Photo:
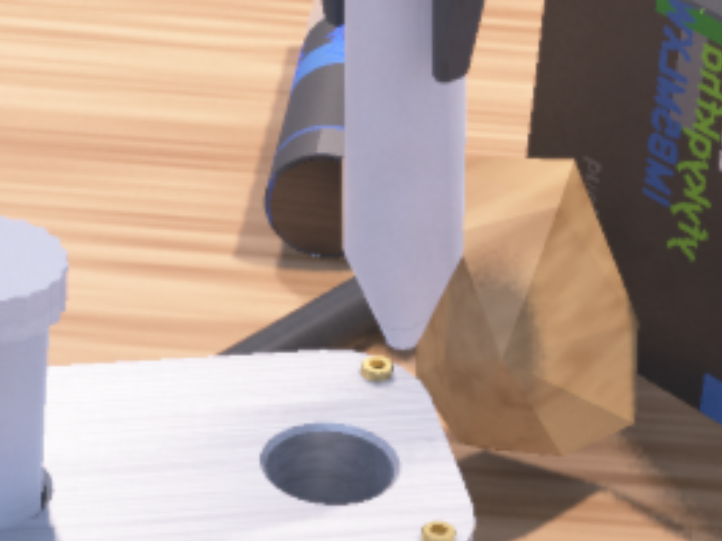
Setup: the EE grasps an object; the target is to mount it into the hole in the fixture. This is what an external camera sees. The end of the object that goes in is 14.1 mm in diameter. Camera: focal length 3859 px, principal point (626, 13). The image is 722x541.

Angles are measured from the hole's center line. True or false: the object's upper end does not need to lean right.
false

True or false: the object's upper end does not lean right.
true

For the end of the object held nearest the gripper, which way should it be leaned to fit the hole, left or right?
right

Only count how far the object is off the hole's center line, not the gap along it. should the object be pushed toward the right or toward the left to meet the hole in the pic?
toward the left

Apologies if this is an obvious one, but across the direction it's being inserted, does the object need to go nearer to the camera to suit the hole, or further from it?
nearer

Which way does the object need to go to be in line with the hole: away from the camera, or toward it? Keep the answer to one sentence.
It needs to go toward the camera.

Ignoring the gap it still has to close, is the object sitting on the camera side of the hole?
No

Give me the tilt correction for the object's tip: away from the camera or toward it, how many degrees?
Away from the camera, 4°
